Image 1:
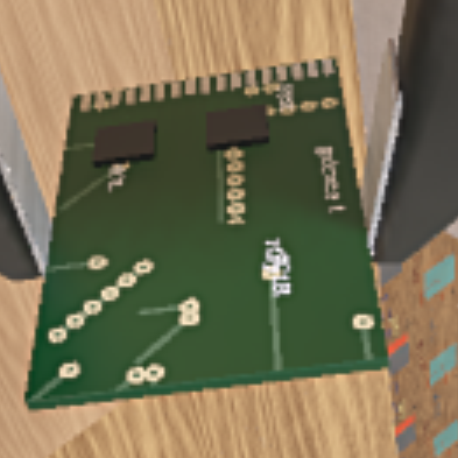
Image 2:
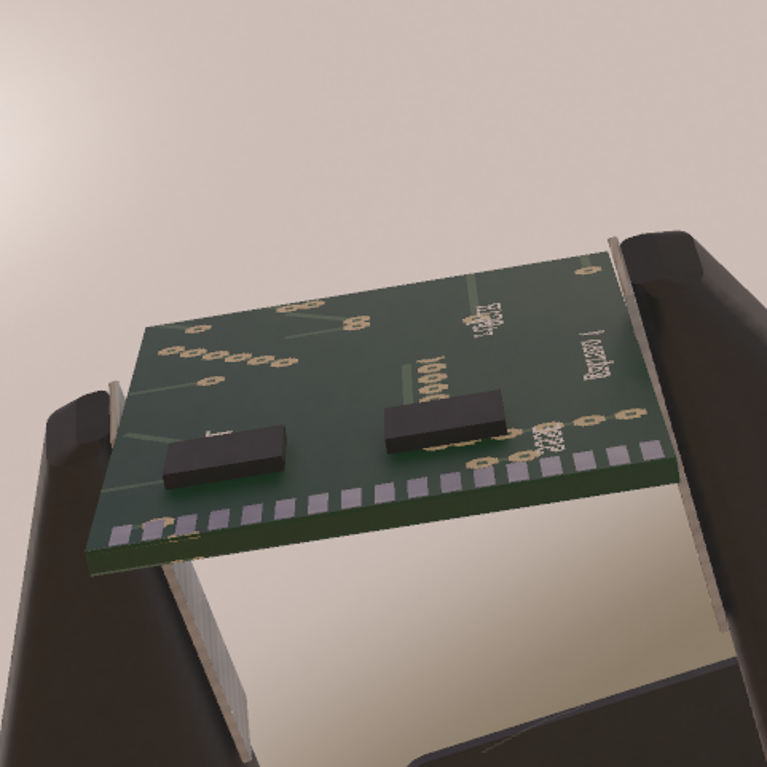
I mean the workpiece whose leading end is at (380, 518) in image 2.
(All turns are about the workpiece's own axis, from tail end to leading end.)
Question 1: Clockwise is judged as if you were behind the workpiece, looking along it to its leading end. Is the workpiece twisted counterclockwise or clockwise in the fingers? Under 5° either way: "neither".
counterclockwise
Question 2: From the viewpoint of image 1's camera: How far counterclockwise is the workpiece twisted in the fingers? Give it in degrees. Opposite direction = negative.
+7
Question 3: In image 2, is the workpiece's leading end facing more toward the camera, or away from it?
toward
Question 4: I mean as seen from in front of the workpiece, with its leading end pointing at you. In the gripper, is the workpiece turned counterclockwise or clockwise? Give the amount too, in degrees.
clockwise, 7°
